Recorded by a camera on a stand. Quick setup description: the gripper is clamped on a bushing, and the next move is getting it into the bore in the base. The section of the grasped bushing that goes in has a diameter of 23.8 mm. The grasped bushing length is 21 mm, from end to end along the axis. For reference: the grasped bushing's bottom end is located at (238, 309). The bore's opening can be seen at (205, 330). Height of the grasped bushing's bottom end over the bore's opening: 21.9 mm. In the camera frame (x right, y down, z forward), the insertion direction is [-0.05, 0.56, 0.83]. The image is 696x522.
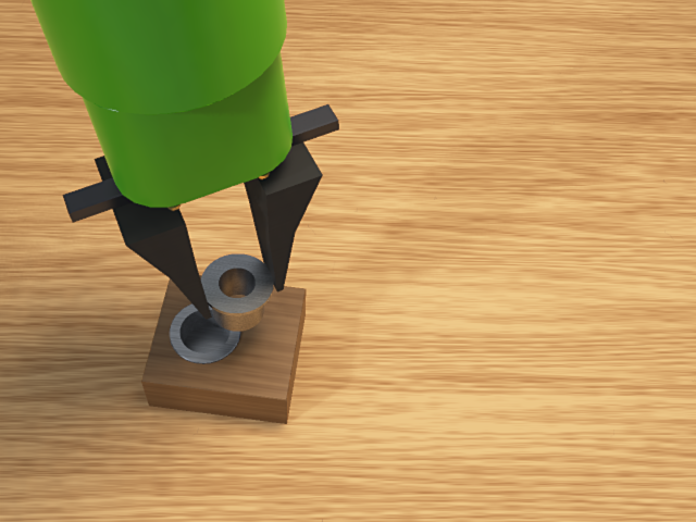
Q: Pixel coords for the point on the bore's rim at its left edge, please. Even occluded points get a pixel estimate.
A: (179, 334)

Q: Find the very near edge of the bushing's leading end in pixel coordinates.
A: (241, 331)

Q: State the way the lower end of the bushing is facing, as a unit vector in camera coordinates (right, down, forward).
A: [-0.07, 0.59, 0.80]

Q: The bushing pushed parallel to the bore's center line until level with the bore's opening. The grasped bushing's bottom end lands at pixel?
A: (240, 332)

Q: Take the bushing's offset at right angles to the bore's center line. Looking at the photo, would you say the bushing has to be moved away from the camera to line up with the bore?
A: Yes

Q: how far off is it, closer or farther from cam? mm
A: closer, 3.6 mm

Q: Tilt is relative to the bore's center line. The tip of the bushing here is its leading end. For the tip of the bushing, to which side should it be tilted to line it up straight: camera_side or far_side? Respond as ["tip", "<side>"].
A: ["tip", "far_side"]

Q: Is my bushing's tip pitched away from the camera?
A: No.

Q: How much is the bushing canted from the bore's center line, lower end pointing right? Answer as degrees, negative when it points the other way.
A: -2
